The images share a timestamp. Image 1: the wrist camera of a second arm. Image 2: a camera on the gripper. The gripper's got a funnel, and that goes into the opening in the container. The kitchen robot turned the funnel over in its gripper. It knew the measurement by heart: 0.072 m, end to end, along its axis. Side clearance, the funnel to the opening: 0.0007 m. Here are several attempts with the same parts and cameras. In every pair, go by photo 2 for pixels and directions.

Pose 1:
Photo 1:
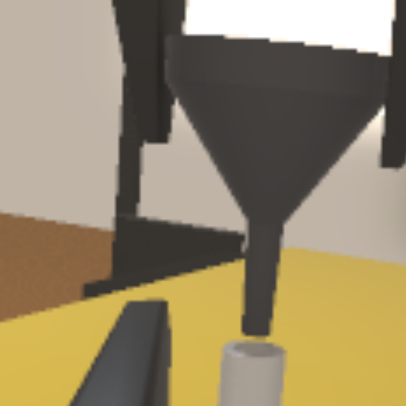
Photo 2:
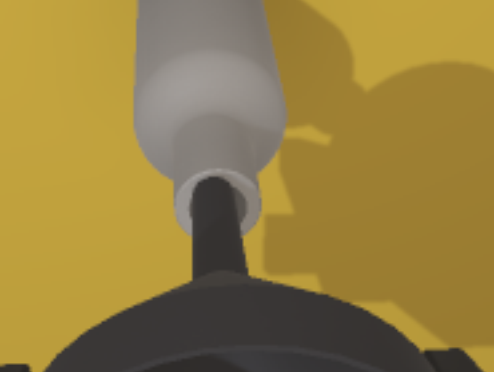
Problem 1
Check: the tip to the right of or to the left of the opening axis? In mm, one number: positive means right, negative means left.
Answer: -0.6

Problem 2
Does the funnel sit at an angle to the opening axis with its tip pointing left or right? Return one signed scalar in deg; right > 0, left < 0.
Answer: 0.0

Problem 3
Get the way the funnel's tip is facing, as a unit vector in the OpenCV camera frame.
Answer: [-0.06, -0.65, 0.76]

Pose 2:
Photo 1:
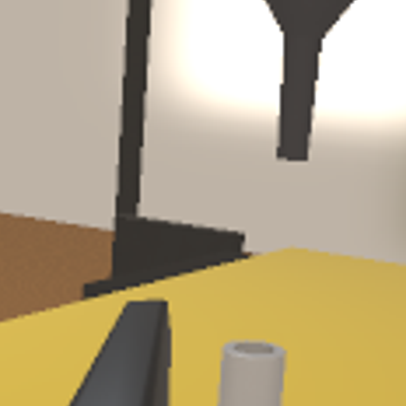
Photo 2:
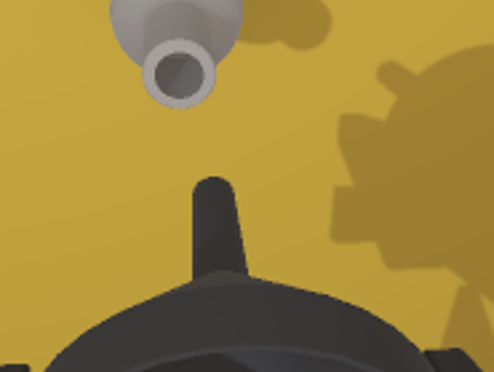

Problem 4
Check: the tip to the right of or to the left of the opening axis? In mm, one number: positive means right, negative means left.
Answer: 5.2

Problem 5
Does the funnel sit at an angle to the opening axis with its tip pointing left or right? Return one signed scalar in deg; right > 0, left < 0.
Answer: 0.0

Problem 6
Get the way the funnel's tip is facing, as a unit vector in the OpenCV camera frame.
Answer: [-0.06, -0.65, 0.76]
